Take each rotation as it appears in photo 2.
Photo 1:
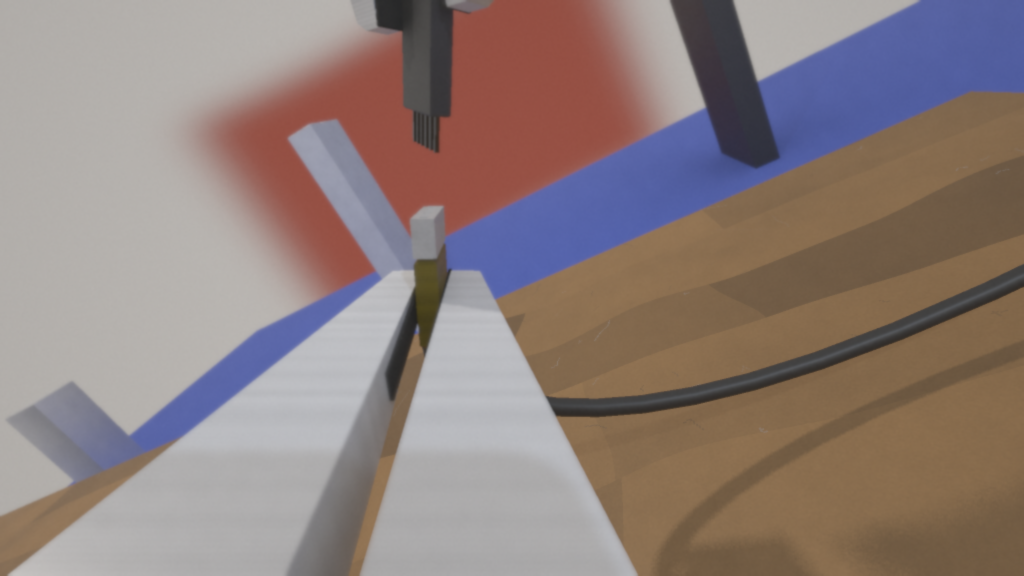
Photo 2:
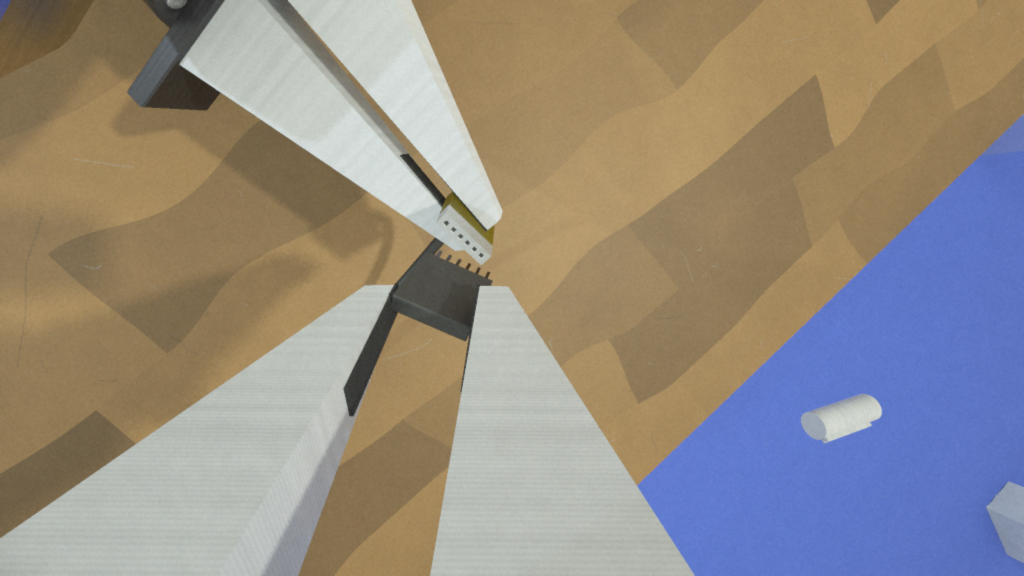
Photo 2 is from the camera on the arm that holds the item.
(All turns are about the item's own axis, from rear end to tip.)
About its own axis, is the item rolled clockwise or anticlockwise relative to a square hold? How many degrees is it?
22° clockwise
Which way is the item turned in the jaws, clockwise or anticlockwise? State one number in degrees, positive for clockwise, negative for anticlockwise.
22
